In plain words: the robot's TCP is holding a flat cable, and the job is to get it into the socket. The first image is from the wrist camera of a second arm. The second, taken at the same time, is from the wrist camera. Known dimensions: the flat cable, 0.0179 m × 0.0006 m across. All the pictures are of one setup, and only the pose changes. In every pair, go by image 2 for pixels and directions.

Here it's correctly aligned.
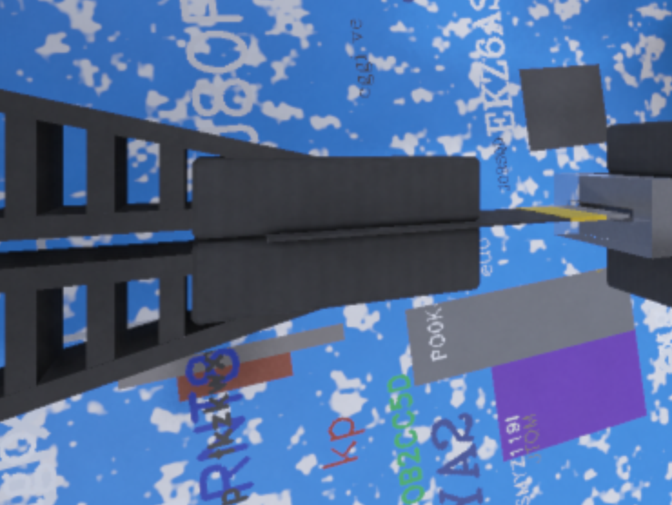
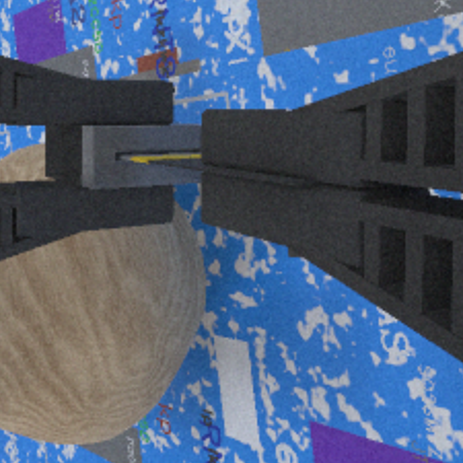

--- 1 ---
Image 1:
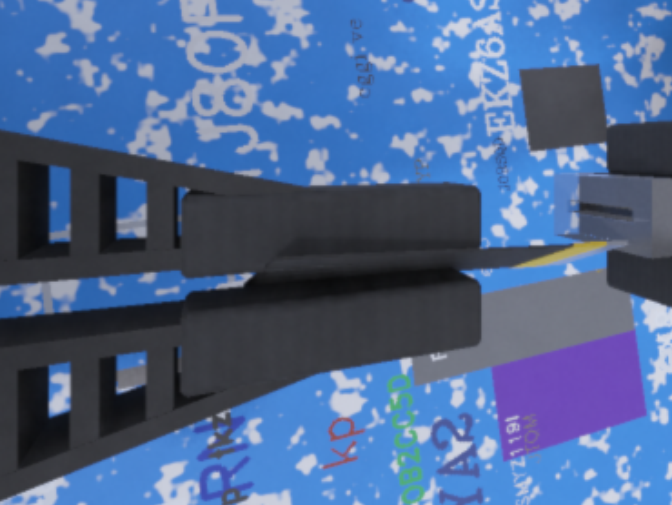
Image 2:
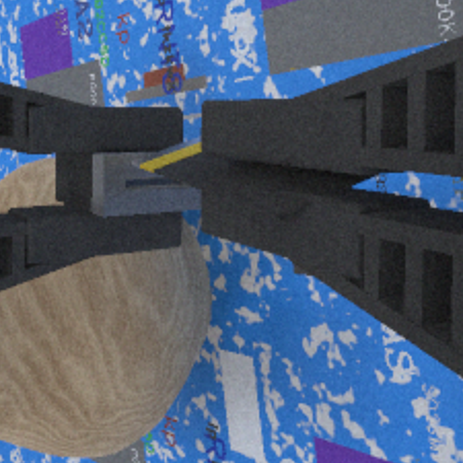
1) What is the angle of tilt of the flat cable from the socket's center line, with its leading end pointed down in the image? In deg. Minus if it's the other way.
-4.1
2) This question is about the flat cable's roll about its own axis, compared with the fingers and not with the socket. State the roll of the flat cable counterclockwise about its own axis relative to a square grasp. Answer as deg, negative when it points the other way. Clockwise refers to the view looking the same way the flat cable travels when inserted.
17.8
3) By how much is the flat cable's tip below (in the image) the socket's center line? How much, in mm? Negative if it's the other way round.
-7
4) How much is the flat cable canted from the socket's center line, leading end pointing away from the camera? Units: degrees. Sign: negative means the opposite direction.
5.2
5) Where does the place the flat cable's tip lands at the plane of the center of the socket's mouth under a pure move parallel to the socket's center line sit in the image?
x=170, y=147

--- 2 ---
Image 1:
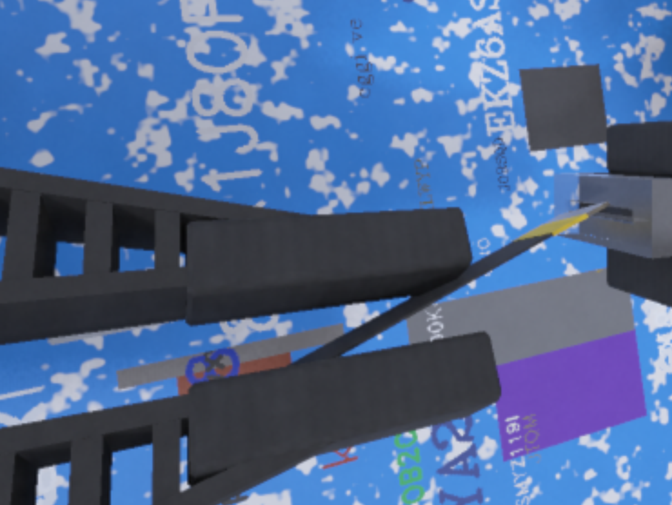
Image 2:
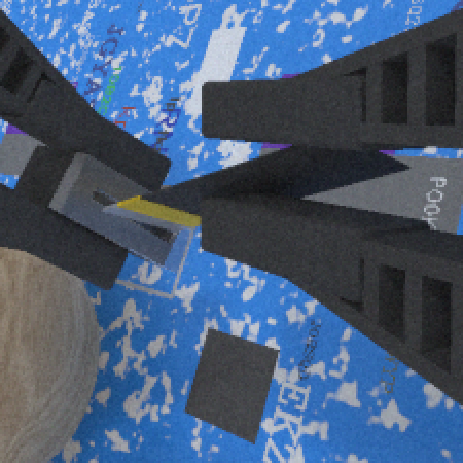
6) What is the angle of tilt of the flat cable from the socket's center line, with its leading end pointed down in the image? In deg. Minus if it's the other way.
22.8
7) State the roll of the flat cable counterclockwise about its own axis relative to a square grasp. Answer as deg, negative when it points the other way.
-18.6
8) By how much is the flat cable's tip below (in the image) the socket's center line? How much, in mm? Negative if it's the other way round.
0
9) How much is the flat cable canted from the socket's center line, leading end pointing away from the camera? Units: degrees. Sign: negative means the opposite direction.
-5.4
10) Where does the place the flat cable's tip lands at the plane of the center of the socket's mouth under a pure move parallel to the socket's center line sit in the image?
x=133, y=217
